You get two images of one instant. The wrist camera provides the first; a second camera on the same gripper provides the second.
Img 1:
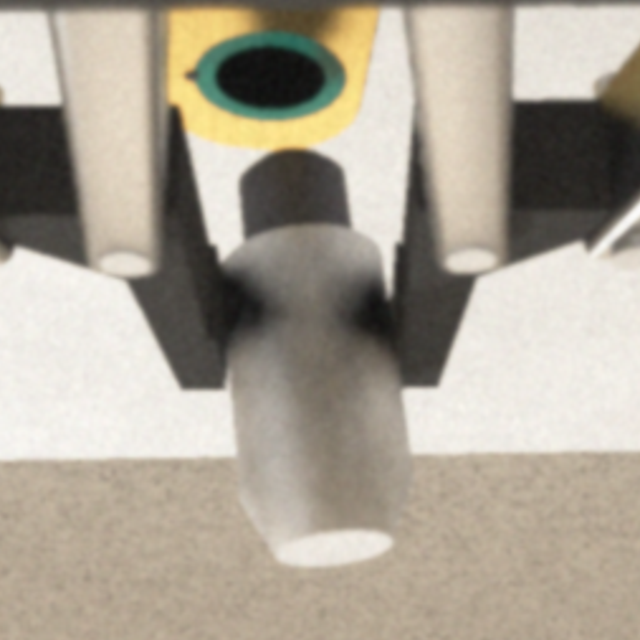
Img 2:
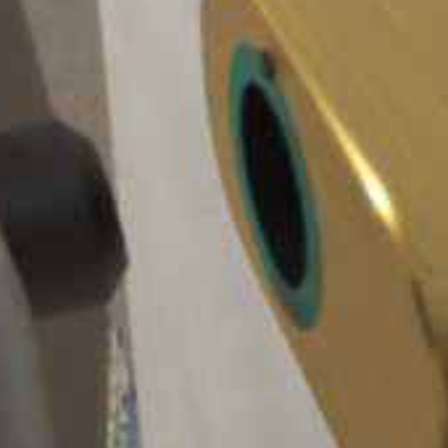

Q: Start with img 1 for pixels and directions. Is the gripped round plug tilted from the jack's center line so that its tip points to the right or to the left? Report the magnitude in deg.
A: 6.0° left
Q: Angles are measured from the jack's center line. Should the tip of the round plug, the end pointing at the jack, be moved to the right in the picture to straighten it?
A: Yes
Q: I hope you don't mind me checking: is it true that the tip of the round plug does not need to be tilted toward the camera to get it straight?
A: No
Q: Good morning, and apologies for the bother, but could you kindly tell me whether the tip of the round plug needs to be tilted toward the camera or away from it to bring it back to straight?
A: Toward
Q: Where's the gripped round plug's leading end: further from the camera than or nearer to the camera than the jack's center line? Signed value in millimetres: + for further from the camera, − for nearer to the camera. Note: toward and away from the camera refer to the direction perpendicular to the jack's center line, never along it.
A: 4
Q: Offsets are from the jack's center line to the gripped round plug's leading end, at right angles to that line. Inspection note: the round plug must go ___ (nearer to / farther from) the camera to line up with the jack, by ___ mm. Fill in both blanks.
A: Nearer to, 4 mm
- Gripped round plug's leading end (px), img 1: [290, 168]
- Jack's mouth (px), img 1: [270, 78]
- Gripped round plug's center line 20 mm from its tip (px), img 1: [306, 310]
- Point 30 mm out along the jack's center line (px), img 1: [267, 295]
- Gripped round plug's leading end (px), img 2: [107, 202]
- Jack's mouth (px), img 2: [272, 183]
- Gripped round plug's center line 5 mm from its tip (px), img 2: [39, 219]
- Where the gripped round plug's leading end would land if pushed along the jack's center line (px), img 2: [254, 181]
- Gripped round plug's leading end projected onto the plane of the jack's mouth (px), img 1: [290, 97]
